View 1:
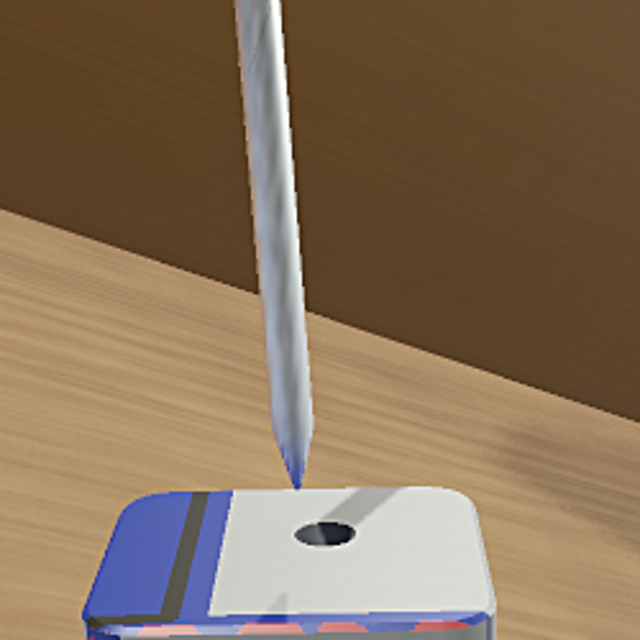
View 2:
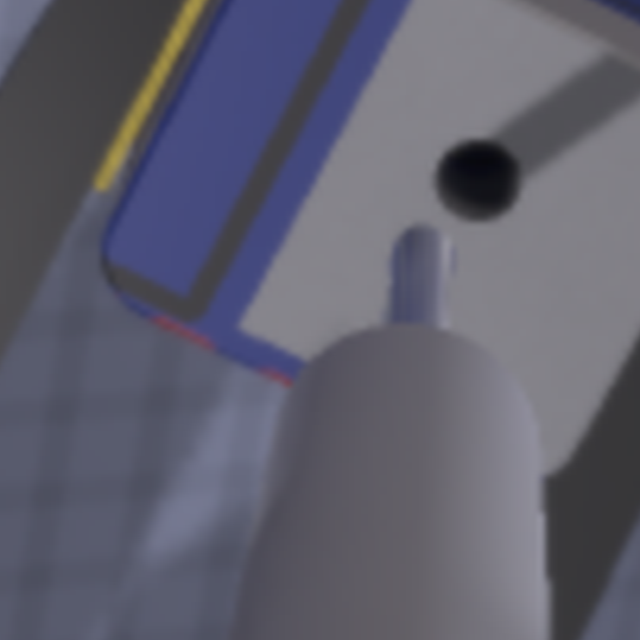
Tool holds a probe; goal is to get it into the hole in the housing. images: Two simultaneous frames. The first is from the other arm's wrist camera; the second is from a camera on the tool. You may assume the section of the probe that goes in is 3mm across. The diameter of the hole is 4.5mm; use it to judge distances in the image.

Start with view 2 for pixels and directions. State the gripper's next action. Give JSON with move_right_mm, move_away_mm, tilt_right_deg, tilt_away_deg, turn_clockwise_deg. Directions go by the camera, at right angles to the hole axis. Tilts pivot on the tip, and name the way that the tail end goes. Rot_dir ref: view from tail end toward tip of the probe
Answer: {"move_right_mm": 2.7, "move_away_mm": -1.5, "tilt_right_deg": 0, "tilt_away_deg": 7, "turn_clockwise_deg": 0}
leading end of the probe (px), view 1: (297, 489)
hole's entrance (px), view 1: (325, 534)
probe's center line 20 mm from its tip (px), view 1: (274, 206)
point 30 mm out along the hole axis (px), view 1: (312, 121)
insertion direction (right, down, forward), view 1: [0.03, 0.95, 0.30]
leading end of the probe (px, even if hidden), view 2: (423, 234)
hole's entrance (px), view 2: (478, 180)
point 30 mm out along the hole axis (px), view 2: (474, 398)
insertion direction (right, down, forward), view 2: [0.03, -0.26, 0.96]
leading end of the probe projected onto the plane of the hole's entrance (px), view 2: (425, 205)
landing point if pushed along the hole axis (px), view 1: (299, 548)
